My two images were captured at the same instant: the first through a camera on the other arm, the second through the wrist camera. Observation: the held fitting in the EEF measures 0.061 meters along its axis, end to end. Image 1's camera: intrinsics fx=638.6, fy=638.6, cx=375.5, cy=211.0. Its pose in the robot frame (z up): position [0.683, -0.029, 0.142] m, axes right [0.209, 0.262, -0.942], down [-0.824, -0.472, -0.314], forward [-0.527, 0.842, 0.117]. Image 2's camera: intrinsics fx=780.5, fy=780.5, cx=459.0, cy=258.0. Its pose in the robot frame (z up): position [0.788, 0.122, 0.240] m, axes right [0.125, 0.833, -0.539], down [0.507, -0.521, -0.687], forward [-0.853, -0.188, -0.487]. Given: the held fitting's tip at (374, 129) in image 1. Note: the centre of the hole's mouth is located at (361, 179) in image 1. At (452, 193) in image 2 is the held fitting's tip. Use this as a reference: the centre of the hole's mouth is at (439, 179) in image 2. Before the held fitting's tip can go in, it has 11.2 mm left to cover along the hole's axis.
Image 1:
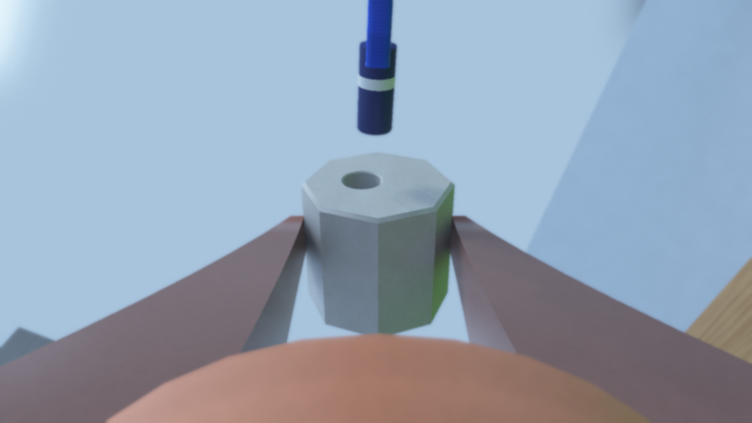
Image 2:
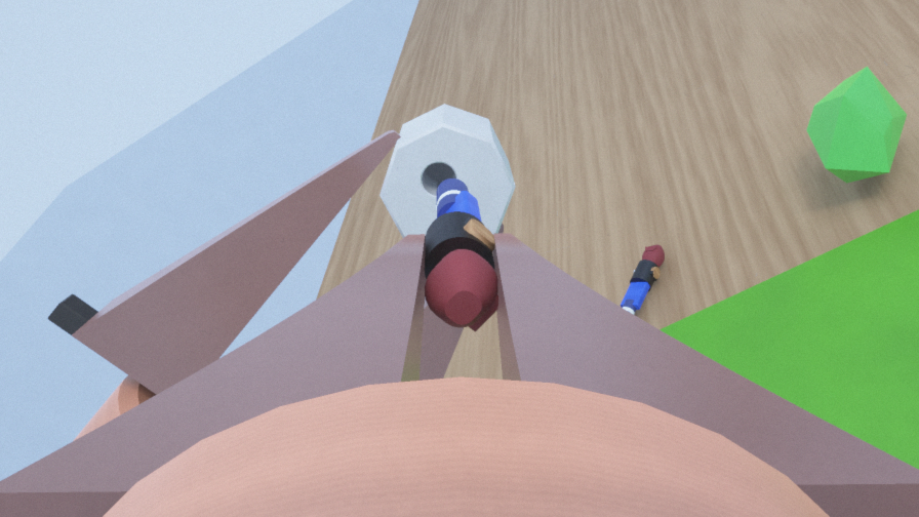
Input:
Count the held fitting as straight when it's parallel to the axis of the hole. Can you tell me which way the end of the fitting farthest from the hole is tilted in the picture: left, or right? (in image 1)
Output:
Right
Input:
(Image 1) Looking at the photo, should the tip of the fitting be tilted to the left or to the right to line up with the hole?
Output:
To the right.
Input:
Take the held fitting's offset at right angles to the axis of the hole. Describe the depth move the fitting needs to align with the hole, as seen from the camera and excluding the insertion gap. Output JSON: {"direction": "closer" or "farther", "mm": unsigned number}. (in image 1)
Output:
{"direction": "closer", "mm": 1.9}
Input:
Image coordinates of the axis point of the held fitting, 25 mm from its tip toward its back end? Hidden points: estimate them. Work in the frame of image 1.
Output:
(379, 9)
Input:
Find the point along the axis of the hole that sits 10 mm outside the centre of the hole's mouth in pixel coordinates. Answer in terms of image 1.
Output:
(361, 137)
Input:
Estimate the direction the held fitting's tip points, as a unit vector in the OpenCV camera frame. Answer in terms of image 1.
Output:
[-0.04, 0.87, 0.49]
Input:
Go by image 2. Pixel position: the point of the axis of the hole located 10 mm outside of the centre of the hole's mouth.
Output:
(438, 190)
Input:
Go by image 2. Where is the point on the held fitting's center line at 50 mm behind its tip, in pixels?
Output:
(460, 279)
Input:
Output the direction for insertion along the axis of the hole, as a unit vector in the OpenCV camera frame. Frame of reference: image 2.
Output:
[0.00, -0.34, 0.94]
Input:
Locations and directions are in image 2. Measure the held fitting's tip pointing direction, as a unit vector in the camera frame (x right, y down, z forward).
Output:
[-0.04, -0.37, 0.93]
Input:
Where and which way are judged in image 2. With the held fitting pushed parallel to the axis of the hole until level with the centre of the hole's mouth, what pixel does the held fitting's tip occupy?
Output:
(452, 181)
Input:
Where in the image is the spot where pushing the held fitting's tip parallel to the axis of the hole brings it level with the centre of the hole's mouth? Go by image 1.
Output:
(374, 176)
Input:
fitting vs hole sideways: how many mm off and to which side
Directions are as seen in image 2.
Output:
3.4 mm, right
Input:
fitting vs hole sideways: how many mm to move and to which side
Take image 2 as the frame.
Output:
3.4 mm, left
